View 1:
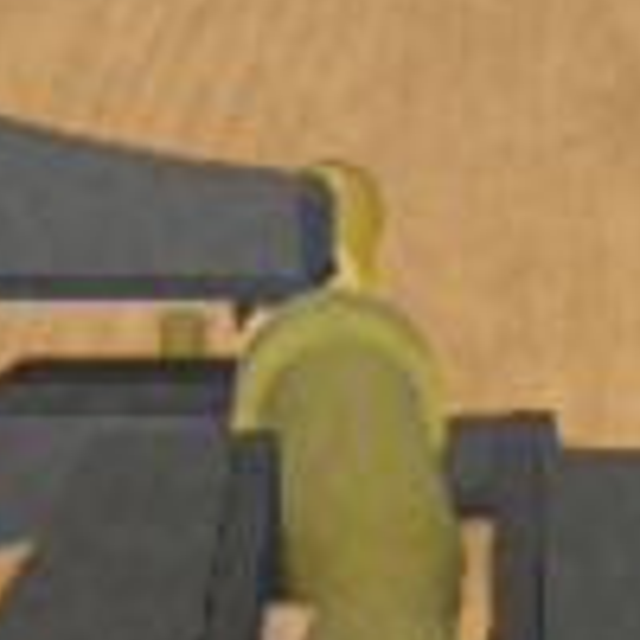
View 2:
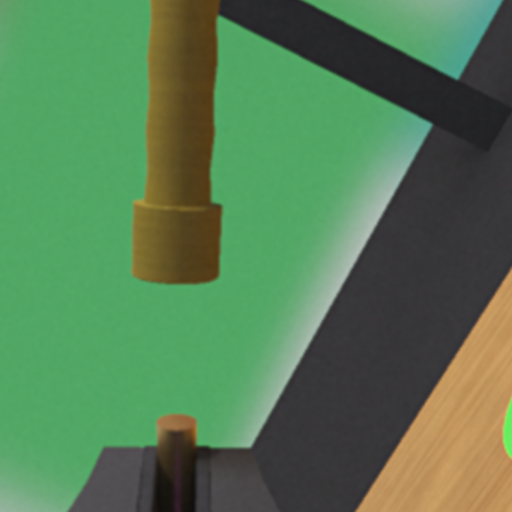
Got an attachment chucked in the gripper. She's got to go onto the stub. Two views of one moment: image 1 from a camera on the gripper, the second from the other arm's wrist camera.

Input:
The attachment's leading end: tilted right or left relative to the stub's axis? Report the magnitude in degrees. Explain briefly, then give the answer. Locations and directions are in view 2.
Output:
Leading end at (175, 276)
30 mm back along its center line: (182, 62)
If it were straight, that would be at (174, 62)
The difference has a component of 8.0 px right
At about 7.28 px/mm, that's 8.0 / 7.28 = 1.1 mm
Its rear end leans asin(1.1 / 30) = 2° that way, so its leading end points left
Answer: left, 2°

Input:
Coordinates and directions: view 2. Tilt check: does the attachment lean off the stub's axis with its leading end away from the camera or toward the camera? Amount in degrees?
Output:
toward, 3°

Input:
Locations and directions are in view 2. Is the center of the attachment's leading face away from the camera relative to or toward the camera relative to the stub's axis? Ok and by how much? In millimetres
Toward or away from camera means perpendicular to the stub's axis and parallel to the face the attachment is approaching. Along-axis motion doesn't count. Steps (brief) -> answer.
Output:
Leading end at (175, 276), stub at (176, 421)
Gap along the axis ≈ 21.4 mm
Pushed straight on, it lands at (176, 410)
Its miss has a component of 11.2 px away from the camera
Scale that way ≈ 2.58 px/mm
Offset = 11.2 / 2.58 = 4.3 mm
Answer: away, 4.3 mm
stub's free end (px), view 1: (281, 351)
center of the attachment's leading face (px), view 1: (335, 387)
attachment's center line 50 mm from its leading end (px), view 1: (363, 560)
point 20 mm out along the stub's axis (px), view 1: (269, 388)
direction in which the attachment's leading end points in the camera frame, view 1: [-0.05, -0.06, 1.00]
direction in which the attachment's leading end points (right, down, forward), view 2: [-0.04, 0.96, 0.27]
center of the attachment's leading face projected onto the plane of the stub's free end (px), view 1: (342, 347)

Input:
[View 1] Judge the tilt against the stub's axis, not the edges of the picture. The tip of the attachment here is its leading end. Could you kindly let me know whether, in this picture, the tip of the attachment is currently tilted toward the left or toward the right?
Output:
The tip is tilted toward the left.

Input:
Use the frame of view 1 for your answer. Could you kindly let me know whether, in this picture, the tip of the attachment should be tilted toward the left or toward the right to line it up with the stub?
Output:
The tip should be tilted toward the right.
